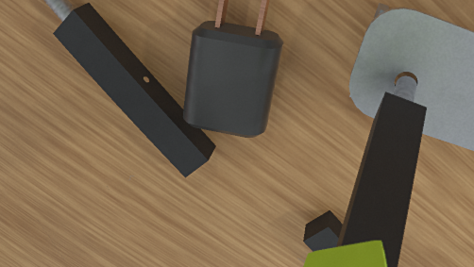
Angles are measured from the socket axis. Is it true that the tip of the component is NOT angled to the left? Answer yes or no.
yes
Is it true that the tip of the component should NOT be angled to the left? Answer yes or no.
no
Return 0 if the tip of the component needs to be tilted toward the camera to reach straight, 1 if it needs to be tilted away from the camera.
1
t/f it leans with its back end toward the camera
false
